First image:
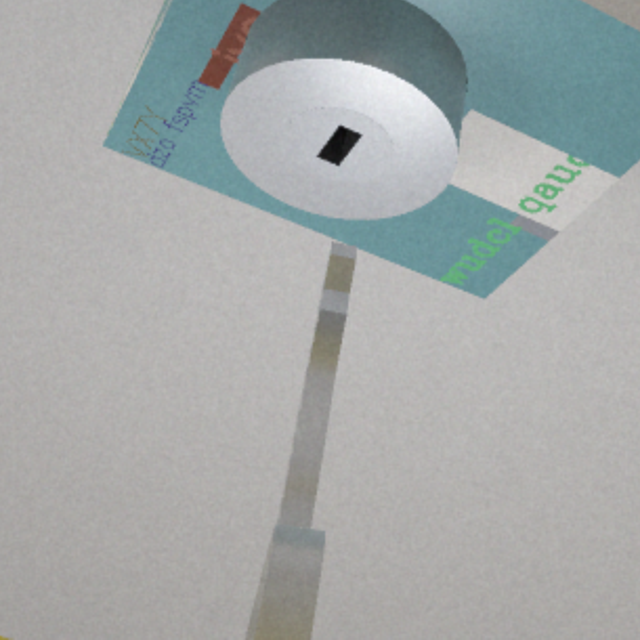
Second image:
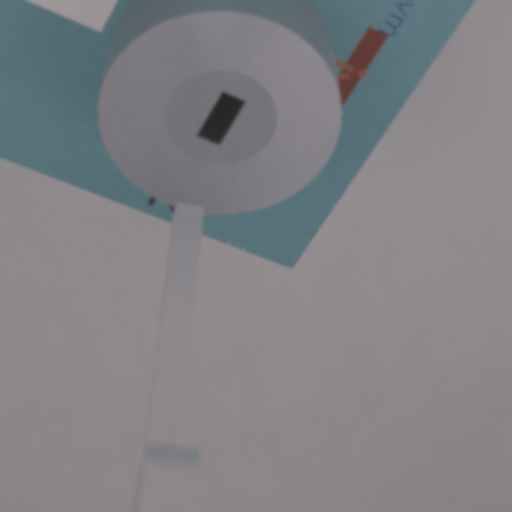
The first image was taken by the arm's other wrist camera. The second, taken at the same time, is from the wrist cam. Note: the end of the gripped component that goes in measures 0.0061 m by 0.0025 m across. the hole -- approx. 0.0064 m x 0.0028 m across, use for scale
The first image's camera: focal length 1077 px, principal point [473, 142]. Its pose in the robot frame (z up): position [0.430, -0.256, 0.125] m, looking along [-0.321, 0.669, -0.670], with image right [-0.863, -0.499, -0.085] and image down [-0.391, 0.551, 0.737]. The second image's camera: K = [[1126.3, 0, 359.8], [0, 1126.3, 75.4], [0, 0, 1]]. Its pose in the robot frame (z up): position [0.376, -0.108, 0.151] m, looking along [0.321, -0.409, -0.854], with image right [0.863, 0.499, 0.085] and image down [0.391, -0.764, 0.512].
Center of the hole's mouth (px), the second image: [221, 118]
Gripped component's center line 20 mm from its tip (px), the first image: [311, 426]
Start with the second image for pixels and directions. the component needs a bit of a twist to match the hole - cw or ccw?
cw
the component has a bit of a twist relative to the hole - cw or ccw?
ccw
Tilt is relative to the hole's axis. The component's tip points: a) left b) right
b
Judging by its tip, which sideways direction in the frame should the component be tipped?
Left
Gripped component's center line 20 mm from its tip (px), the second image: [169, 375]
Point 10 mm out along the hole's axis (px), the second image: [219, 172]
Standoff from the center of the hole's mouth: 14.8 mm
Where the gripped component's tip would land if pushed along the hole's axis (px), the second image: [193, 127]
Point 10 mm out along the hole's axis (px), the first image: [322, 217]
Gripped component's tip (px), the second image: [187, 211]
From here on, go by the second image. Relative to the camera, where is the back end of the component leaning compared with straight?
Away from the camera
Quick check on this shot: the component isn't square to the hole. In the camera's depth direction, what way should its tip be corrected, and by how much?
Away from the camera, 4.6°
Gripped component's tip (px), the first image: [343, 249]
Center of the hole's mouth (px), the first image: [339, 145]
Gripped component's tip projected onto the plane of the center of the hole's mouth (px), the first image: [365, 140]
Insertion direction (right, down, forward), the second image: [-0.09, -0.51, 0.85]
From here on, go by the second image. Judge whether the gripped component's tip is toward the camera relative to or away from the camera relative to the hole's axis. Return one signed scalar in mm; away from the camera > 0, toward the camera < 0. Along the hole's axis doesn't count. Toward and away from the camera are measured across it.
1.4
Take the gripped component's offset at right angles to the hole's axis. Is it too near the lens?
No
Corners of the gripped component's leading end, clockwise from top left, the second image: [176, 202], [202, 206], [199, 220], [173, 216]
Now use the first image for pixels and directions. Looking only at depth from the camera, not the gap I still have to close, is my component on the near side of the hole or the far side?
It's on the near side.
